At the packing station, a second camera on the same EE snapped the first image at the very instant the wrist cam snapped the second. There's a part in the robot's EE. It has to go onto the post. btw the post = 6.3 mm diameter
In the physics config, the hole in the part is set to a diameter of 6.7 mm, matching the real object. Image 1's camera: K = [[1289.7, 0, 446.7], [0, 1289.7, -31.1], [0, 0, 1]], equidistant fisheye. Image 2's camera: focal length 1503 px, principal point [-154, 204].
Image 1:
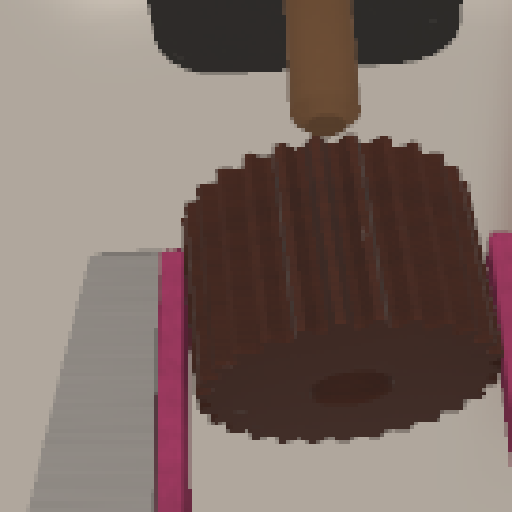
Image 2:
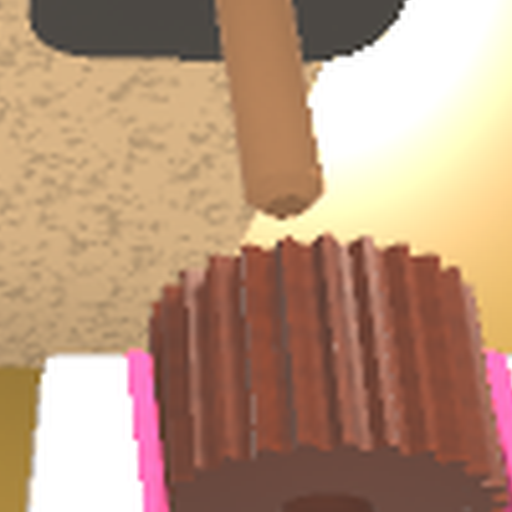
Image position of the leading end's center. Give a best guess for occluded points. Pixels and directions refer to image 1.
[326, 215]
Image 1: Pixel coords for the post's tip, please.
[326, 126]
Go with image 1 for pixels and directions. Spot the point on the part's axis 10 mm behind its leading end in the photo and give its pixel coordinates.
[342, 323]
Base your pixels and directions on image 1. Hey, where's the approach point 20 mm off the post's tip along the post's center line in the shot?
[341, 334]
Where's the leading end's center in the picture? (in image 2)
[308, 316]
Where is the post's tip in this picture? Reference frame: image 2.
[286, 207]
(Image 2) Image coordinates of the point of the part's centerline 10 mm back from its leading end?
[319, 438]
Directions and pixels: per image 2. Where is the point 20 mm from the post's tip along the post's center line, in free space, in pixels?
[325, 442]
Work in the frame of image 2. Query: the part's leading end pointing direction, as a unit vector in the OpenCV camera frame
[0.08, -0.84, 0.54]
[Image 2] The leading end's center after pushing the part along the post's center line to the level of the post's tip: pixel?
[290, 212]
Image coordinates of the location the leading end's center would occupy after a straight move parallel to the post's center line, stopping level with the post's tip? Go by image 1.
[320, 121]
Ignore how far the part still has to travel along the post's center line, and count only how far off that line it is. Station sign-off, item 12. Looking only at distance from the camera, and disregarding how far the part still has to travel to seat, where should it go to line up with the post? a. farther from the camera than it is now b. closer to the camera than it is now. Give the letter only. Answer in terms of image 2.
b
